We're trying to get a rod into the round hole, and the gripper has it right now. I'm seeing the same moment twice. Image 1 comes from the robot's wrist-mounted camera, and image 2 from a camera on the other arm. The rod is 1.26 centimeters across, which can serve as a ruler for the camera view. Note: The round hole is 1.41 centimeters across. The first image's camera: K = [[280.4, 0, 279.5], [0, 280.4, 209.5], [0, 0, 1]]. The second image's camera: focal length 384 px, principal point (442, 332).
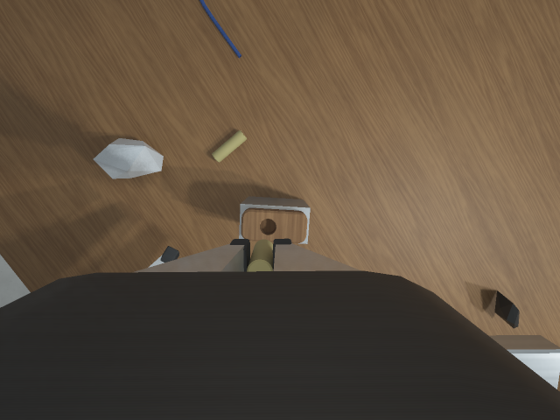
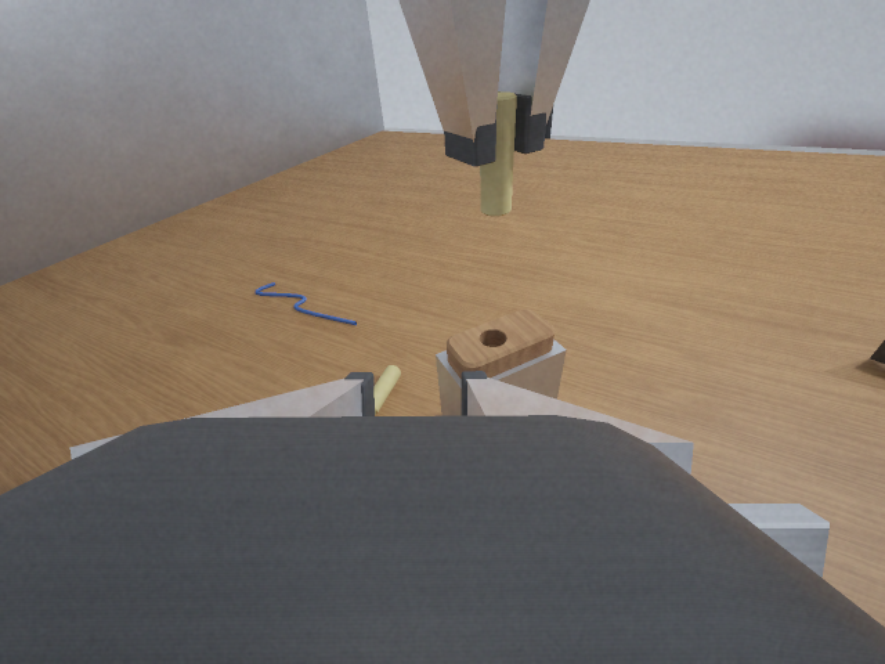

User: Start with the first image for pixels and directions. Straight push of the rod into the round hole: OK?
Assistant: Yes. It's lined up and straight, so slide it straight in.
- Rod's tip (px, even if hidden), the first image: (264, 248)
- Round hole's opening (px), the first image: (267, 226)
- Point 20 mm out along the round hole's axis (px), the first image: (267, 232)
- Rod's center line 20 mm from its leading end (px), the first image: (262, 258)
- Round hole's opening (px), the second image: (492, 337)
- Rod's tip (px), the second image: (495, 211)
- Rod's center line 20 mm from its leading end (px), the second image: (496, 159)
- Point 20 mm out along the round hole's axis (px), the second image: (493, 306)
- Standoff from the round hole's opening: 67.9 mm
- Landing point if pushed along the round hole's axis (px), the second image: (492, 337)
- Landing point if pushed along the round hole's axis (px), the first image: (267, 226)
